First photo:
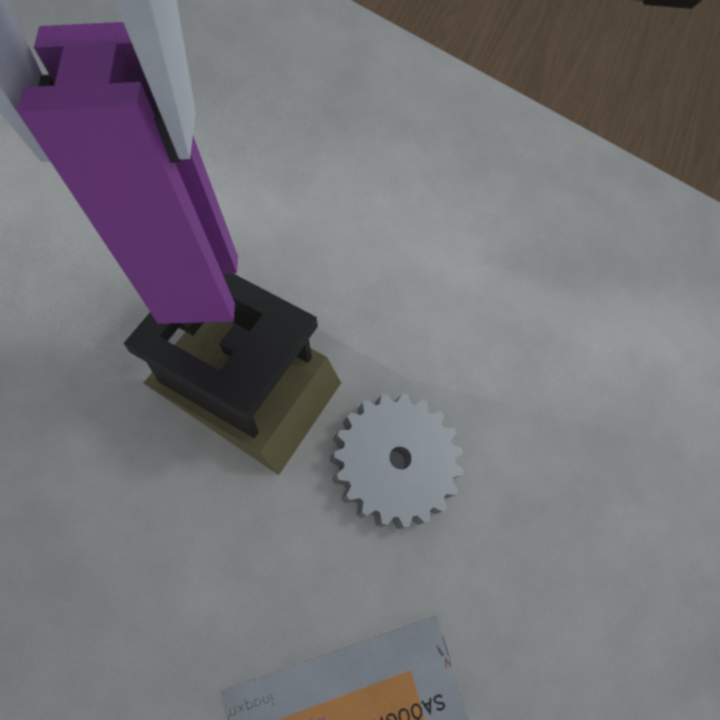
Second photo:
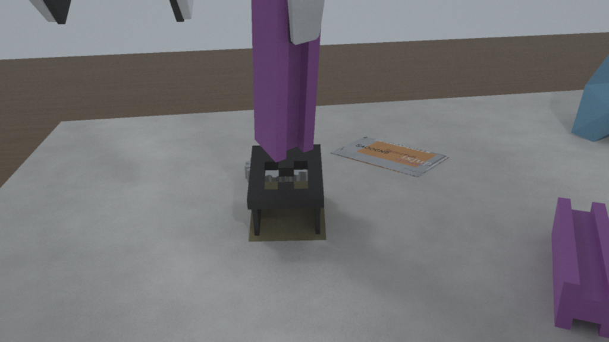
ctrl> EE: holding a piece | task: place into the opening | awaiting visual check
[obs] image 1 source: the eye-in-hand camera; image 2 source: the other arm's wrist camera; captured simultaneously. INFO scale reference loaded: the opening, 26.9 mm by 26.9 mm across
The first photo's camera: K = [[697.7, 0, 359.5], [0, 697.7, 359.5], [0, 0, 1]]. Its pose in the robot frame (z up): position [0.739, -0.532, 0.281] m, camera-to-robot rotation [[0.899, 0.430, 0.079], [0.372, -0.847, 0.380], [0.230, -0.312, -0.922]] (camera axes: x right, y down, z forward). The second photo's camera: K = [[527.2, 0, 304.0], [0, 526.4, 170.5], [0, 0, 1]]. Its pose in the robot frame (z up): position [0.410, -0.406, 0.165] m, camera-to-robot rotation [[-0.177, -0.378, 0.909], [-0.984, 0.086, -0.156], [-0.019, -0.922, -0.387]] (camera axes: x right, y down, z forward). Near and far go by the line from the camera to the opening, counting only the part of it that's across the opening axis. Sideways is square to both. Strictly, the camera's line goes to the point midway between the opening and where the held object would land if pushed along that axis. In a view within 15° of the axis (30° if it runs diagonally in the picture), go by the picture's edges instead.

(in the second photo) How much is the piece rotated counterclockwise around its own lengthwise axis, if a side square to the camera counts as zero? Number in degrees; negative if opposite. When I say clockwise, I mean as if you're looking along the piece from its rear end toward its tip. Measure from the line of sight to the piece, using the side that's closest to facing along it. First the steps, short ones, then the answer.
Across its tip, its midline runs from (264, 150) to (301, 138)
Square to the camera, that would run from (262, 143) to (305, 144)
So it's rolled about 31° counterclockwise
=> 31
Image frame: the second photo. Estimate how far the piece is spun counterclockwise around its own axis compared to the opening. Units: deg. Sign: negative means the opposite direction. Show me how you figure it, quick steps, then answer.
Across its tip, its midline runs from (264, 150) to (301, 138)
Matched to the opening, that would run from (262, 143) to (305, 144)
So it's rolled about 32° counterclockwise
=> 32
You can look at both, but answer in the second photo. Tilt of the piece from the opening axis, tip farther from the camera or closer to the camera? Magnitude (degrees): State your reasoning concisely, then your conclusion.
Tip at (283, 144)
50 mm back along its center line: (285, 67)
If it were straight, that would be at (279, 67)
The difference has a component of 0.7 px closer to the camera
At about 0.9 px/mm, that's 0.7 / 0.9 = 0.8 mm
Its rear end leans asin(0.8 / 50) = 1° that way, so its tip points farther from the camera
=> Farther, 1°
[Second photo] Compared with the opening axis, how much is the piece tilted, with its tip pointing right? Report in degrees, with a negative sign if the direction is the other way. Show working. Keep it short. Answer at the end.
Tip at (283, 144)
50 mm back along its center line: (285, 67)
If it were straight, that would be at (279, 67)
The difference has a component of 5.2 px right
At about 1.91 px/mm, that's 5.2 / 1.91 = 2.7 mm
Its rear end leans asin(2.7 / 50) = 3° that way, so its tip points left
=> -3
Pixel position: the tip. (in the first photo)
(198, 289)
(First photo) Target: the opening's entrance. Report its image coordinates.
(211, 324)
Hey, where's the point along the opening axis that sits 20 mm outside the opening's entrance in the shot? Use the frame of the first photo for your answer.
(200, 295)
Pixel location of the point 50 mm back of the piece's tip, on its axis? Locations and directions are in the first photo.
(151, 194)
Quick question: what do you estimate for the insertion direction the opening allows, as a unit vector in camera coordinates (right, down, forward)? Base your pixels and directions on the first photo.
[0.01, 0.46, 0.89]
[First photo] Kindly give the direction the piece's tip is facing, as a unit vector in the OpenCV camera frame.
[0.05, 0.42, 0.91]
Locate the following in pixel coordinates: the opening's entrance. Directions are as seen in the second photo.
(285, 174)
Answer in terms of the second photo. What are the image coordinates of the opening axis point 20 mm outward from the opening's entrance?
(284, 148)
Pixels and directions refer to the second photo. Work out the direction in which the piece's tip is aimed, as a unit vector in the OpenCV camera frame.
[-0.04, 0.77, 0.64]
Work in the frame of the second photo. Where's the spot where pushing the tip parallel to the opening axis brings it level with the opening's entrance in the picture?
(285, 174)
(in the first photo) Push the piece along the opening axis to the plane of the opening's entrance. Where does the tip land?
(212, 323)
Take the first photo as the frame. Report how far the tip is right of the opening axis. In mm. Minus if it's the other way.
0.4
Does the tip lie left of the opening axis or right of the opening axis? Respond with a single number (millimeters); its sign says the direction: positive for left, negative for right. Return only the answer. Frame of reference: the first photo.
-0.4
